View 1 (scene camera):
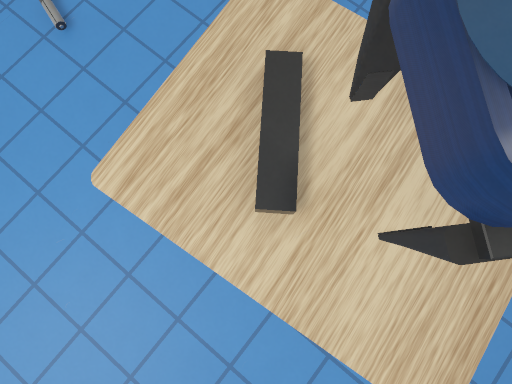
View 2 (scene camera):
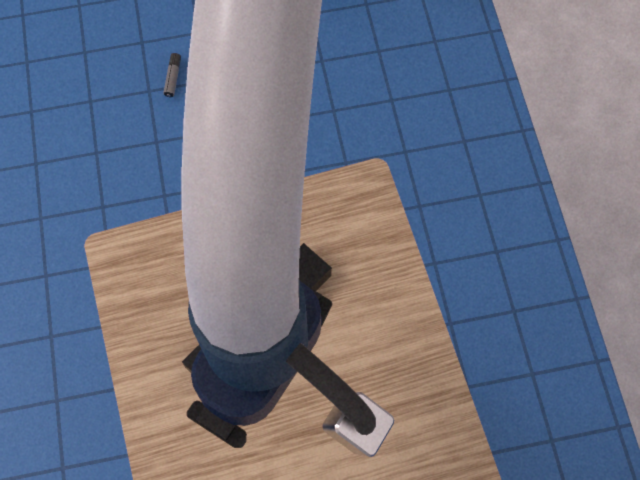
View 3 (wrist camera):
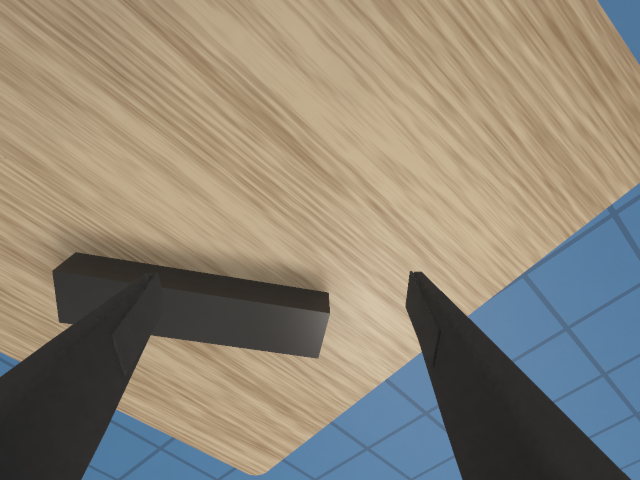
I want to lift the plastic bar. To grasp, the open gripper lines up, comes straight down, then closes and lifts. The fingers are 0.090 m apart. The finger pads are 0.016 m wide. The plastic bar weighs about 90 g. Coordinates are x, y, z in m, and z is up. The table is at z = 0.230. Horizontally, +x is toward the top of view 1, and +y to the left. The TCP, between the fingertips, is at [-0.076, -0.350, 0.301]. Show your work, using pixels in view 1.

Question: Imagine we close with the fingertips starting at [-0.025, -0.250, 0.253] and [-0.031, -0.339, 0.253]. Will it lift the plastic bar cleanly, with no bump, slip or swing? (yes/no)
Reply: Open fingertips: [231, 121] and [336, 128]
Their height above the table: 0.023 m
Way in: clear.
Between the pads: nothing. They close 0.002 m short of it.
Answer: no
